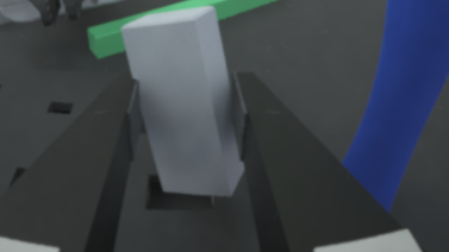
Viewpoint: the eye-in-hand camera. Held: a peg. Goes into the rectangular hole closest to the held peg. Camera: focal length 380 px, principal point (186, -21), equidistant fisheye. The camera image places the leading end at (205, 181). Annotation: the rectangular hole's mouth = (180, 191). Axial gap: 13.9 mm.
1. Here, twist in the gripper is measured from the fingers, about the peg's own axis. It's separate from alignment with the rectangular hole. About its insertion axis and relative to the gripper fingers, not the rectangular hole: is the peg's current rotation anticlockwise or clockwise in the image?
clockwise

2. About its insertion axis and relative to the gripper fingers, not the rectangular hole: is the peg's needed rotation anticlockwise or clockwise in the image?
anticlockwise

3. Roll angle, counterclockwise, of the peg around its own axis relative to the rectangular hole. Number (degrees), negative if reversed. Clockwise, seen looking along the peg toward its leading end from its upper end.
-21

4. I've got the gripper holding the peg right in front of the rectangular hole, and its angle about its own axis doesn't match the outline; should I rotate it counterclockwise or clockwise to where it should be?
Rotate it 21° counterclockwise.

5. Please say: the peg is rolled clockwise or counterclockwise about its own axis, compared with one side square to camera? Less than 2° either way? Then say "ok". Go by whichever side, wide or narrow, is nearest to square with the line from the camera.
Clockwise

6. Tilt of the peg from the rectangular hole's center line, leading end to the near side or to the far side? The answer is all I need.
Near side

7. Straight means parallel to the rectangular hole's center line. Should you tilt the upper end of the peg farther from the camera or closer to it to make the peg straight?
closer

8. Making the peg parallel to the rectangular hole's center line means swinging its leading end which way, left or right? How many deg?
12° left

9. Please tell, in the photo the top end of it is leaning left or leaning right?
left

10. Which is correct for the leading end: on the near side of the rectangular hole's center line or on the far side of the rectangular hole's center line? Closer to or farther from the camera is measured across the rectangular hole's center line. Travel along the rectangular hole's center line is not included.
Near side

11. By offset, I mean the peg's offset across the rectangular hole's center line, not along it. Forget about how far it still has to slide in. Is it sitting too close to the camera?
Yes

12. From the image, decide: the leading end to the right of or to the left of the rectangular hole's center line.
Right

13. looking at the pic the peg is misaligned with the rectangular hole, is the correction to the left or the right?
to the left
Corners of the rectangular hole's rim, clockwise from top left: (149, 174), (211, 174), (213, 209), (146, 208)
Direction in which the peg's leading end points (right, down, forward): [0.20, 0.98, 0.06]
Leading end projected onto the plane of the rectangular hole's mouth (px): (204, 202)
